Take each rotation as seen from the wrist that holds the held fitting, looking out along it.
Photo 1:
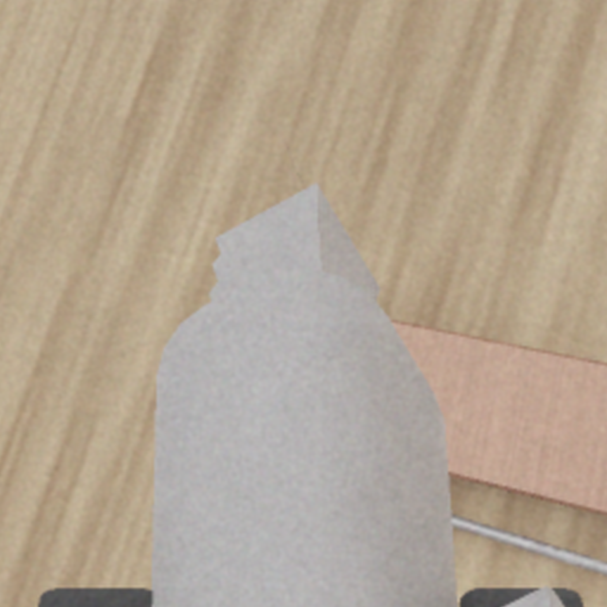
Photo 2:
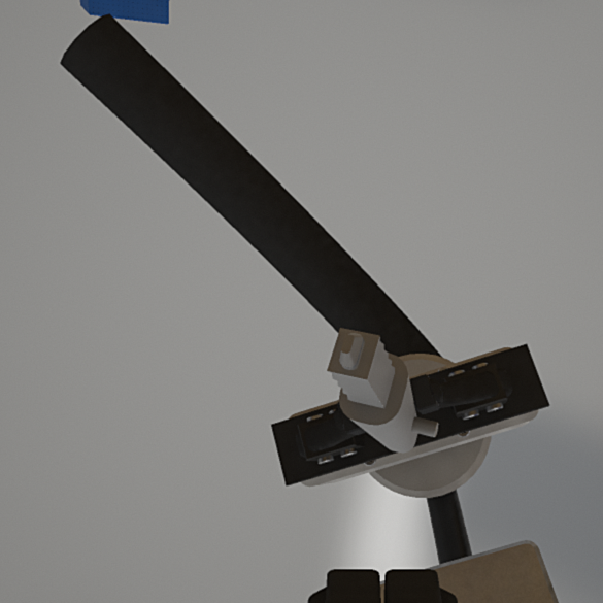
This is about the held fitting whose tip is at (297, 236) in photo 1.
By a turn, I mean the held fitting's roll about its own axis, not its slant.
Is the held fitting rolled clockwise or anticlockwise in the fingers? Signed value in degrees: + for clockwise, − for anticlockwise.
-30
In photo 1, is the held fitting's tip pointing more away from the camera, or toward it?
Away
